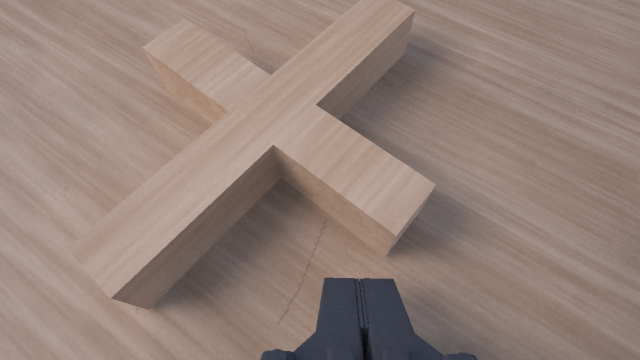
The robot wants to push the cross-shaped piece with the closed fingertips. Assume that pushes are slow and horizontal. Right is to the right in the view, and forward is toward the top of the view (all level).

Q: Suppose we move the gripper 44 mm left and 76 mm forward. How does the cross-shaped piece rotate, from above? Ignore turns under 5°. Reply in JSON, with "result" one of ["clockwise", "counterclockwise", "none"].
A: {"result": "clockwise"}

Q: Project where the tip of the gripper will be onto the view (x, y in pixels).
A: (242, 116)
